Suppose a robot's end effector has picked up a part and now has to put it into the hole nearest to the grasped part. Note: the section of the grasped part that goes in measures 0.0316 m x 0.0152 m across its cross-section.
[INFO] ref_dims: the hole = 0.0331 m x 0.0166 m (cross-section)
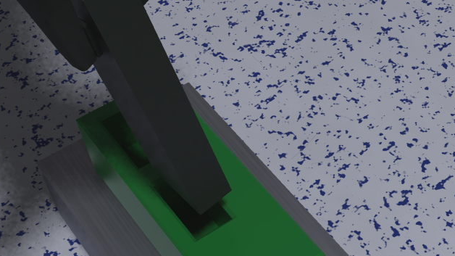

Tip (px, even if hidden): [193, 181]
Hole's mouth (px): [191, 200]
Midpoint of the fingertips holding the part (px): [113, 29]
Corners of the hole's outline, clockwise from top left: [152, 184], [187, 164], [231, 216], [195, 238]
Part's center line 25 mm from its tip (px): [171, 140]
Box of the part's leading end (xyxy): [157, 150, 230, 214]
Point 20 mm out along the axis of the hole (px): [183, 168]
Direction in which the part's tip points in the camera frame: [0.19, 0.57, 0.80]
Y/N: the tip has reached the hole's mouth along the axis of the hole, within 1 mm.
No
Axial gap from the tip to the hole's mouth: 13.6 mm
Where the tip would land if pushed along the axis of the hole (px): [198, 202]
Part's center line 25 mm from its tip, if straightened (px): [182, 138]
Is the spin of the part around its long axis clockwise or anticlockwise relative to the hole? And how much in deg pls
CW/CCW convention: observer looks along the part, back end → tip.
Anticlockwise, 4 deg
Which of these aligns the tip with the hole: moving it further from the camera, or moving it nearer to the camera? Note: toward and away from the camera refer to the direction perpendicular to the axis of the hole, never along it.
Further
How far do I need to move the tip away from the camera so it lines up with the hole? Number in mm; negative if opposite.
1.8
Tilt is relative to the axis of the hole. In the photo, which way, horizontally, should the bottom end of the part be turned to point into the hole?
Left
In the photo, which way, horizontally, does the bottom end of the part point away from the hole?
Right
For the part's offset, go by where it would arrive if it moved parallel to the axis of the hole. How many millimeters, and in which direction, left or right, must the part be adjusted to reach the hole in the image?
2.4 mm, left
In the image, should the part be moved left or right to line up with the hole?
Left
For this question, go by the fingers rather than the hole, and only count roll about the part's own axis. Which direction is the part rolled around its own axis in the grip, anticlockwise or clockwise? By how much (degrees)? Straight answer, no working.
Clockwise, 15 deg
